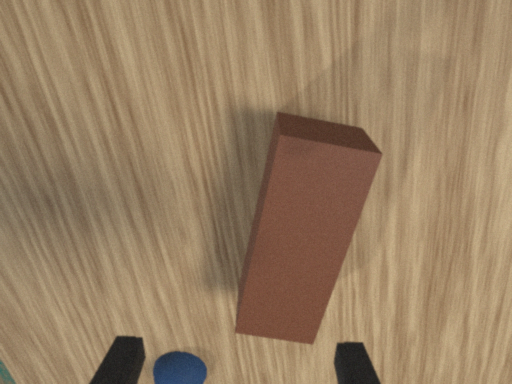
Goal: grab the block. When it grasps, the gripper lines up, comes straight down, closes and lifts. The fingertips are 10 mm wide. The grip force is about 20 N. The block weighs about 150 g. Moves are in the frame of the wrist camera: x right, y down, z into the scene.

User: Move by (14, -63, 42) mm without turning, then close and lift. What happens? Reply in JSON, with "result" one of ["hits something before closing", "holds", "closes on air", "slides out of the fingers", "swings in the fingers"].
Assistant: {"result": "hits something before closing"}

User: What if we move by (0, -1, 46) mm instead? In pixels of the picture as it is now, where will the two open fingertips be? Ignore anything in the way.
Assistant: (174, 303) and (313, 306)
